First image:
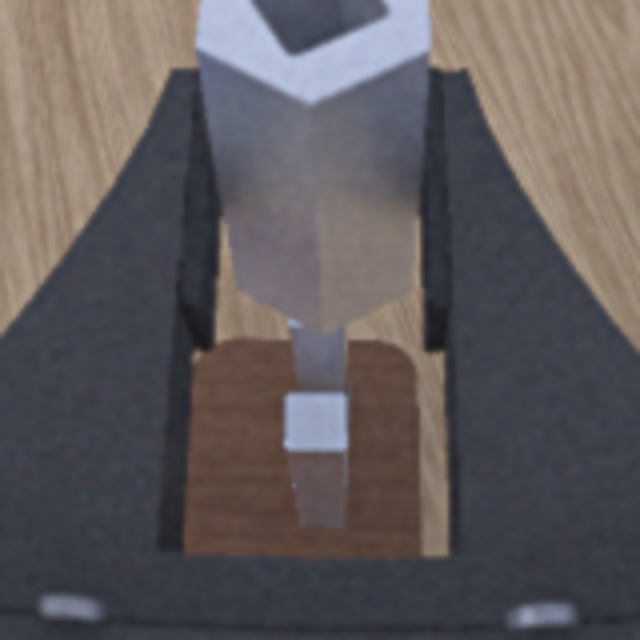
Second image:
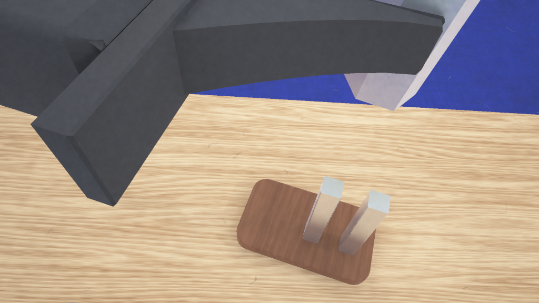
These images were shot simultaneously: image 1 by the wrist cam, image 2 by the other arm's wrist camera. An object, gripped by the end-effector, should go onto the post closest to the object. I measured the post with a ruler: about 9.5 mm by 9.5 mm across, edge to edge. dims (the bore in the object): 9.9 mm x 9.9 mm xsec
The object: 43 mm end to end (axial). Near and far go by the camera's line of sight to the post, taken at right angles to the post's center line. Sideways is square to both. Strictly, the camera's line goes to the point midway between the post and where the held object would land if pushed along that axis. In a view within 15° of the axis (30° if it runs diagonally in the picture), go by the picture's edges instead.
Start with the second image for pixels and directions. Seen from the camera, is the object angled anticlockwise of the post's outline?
Yes
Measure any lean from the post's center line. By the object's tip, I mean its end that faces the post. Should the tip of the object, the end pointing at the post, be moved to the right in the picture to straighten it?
Yes
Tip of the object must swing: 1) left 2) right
2
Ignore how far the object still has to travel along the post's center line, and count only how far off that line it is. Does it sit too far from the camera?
No.
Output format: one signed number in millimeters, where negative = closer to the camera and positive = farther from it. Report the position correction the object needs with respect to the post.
3.2
